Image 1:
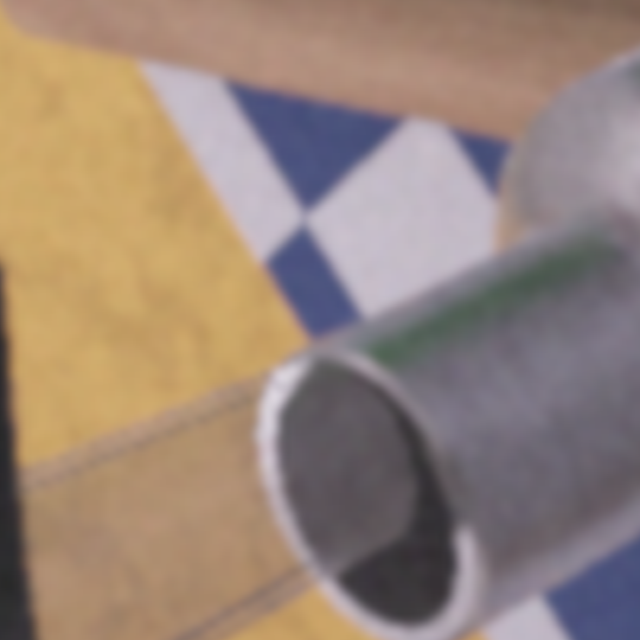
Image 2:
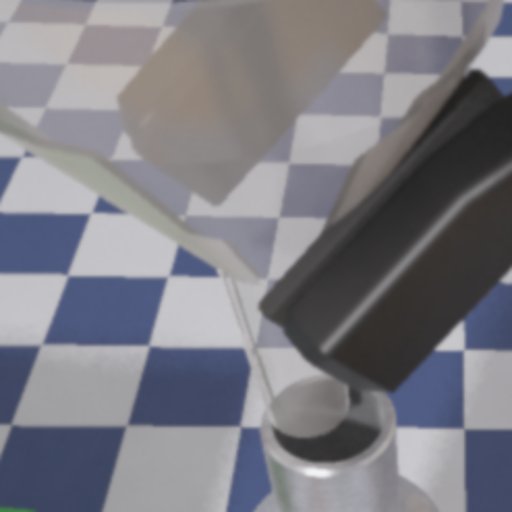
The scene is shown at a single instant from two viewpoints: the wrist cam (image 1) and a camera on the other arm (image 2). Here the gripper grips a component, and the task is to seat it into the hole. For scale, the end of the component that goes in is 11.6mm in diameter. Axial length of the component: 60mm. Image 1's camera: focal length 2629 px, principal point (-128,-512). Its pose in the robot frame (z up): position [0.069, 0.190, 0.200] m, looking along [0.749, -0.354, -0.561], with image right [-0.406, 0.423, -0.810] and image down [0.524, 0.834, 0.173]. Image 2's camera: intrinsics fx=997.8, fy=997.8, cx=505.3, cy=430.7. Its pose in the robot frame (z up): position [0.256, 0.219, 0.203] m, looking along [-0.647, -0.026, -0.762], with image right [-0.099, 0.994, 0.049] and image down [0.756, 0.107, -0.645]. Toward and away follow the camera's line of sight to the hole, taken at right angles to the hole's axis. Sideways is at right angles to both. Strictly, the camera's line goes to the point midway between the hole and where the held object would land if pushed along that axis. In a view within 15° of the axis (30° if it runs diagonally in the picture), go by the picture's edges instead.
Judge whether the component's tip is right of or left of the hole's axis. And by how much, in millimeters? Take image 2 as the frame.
left, 2.0 mm
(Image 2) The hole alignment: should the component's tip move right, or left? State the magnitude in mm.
right, 2.0 mm
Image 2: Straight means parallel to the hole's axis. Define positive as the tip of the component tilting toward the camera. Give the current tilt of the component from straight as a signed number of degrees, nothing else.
-2.5
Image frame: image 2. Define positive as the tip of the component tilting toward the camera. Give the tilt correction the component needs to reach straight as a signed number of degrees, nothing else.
2.5
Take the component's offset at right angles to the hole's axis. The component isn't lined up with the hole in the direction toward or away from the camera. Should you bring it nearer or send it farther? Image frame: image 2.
Nearer
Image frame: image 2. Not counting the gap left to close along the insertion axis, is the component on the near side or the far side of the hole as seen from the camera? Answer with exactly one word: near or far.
far
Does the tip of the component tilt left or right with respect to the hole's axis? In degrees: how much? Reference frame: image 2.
right, 2.0 degrees
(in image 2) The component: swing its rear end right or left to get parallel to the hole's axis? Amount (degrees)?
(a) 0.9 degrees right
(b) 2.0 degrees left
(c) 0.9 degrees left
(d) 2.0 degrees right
d
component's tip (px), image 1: (348,445)
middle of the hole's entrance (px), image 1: (362,501)
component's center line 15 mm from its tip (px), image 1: (108,565)
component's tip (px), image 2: (308,405)
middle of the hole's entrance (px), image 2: (328,420)
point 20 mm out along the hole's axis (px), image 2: (310,287)
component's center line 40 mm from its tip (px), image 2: (244,102)
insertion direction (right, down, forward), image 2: [-0.05, 0.65, 0.76]
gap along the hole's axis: 0.4 mm
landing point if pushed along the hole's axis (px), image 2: (308,407)
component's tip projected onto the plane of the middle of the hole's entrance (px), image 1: (354,442)
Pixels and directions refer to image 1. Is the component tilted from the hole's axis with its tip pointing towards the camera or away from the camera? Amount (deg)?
towards, 3.0 degrees
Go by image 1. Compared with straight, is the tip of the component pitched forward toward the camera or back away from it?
The tip is pitched forward toward the camera.
